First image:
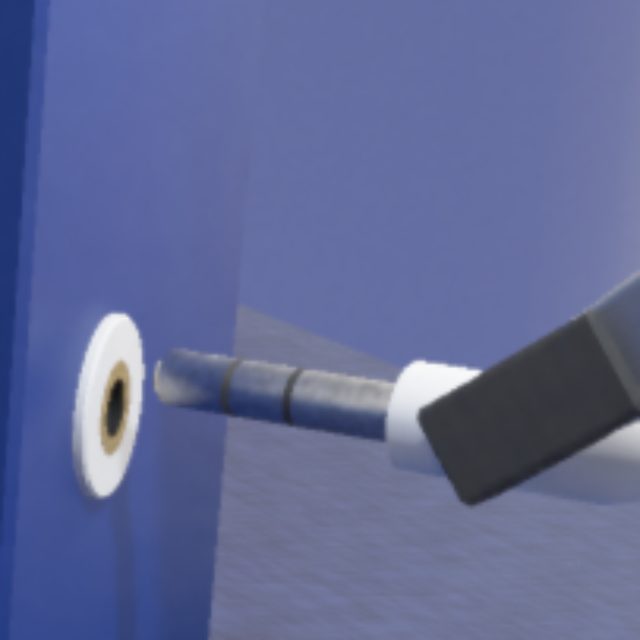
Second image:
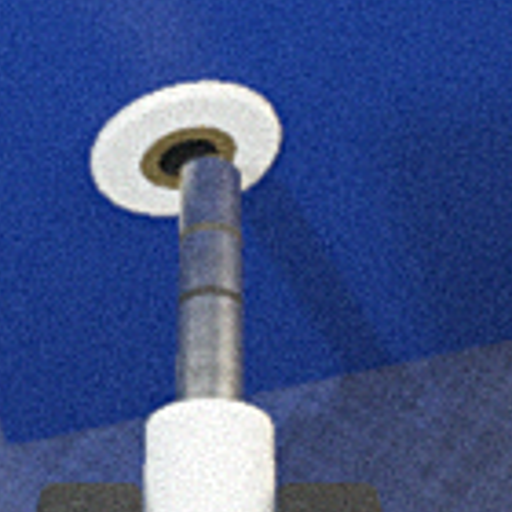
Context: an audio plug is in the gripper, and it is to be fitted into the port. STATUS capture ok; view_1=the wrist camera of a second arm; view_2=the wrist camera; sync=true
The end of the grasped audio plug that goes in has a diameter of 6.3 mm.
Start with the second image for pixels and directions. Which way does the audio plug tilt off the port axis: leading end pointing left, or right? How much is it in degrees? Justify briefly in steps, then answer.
Leading end at [210, 169]
30 mm back along its center line: [209, 429]
If it were straight, that would be at [285, 422]
The difference has a component of 74.7 px left
At about 10.89 px/mm, that's 74.7 / 10.89 = 6.9 mm
Its tail end leans asin(6.9 / 30) = 13° that way, so its leading end points right
Answer: 13 degrees right
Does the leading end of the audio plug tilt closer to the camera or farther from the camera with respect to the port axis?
Farther
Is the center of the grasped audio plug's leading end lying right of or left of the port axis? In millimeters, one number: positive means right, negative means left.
2.0
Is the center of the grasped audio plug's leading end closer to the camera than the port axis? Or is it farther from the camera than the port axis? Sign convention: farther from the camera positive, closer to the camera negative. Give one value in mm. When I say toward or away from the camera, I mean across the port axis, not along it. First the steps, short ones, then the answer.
The second image: leading end at [210, 169], port at [188, 158]
The first image: leading end at [164, 375], port at [115, 408]
Let g be the gap along the axis, d the offset away from the second image's camera, and s the offset to the right in the second image
s ≈ 2.0 mm
In the second image it looks 1.7 mm out along the axis: 0.8 g + 0.6 d - 0.01 s = 1.7
In the first image it looks -4.3 mm across the axis (down is positive): 0.93 d - 0.37 s = -4.3
Solving: g = 5.0 mm, d = -3.8 mm
Answer: -3.8
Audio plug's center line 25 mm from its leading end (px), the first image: [367, 409]
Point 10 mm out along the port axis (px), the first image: [201, 419]
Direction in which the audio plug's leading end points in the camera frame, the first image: [-0.81, -0.19, 0.56]
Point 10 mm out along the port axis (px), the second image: [209, 232]
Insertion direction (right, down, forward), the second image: [-0.23, -0.83, 0.51]
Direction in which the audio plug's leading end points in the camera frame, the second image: [0.00, -0.85, 0.53]
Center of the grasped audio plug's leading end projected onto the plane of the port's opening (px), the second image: [200, 132]
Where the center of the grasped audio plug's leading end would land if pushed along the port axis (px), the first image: [121, 370]
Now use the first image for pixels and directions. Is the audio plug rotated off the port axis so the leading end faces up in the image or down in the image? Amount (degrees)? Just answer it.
2 degrees up
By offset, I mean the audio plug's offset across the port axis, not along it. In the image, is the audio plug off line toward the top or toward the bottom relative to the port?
Toward the top
